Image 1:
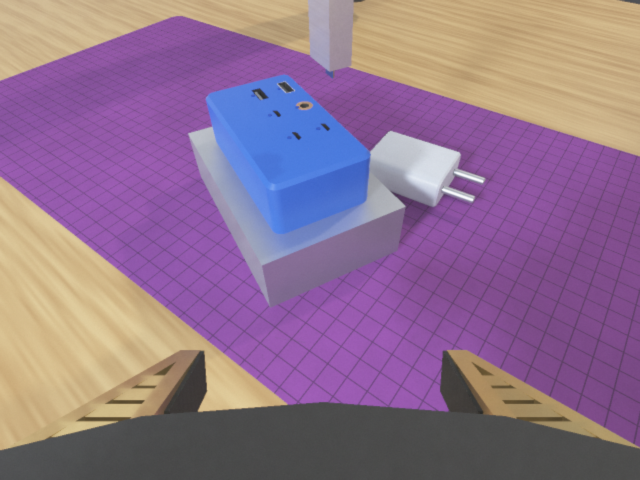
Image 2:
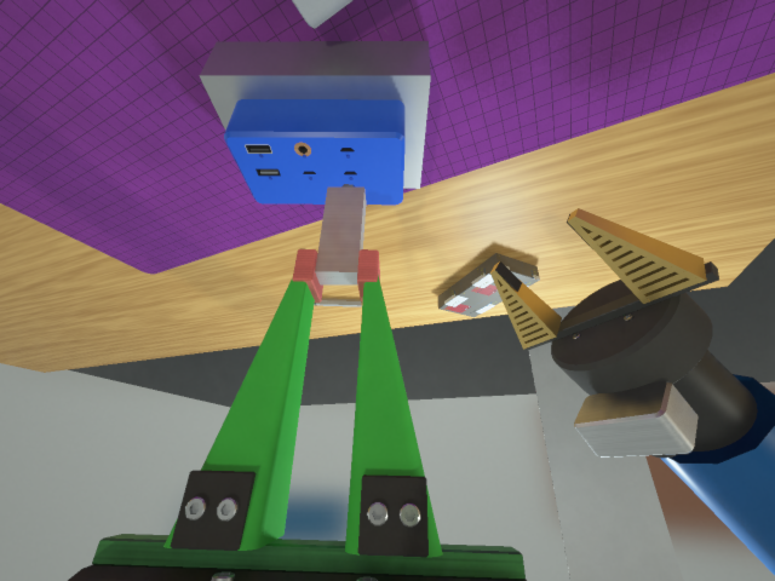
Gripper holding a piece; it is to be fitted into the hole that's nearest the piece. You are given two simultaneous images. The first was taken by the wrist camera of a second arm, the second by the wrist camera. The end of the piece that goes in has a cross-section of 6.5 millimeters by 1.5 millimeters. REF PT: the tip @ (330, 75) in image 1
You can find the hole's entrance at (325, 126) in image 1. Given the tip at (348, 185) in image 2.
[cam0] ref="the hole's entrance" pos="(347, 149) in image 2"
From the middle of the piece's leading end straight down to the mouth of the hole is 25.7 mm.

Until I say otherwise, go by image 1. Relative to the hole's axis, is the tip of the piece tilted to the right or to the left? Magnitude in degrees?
0°

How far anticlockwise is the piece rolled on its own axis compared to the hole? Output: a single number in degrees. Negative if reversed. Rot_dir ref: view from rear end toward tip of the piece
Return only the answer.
0

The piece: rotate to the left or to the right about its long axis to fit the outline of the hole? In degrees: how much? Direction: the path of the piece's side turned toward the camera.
0°

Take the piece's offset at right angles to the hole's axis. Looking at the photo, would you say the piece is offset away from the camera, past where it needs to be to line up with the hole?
No

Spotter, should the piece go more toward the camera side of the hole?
No
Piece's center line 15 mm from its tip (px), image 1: (330, 38)
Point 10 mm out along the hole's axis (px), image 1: (325, 107)
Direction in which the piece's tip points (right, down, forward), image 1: [0.02, 0.68, 0.73]
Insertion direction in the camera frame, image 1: [0.02, 0.68, 0.73]
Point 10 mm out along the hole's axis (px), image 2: (345, 163)
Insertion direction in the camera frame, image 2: [0.02, -0.88, 0.48]
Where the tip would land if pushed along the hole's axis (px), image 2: (352, 147)
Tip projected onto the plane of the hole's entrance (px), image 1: (330, 128)
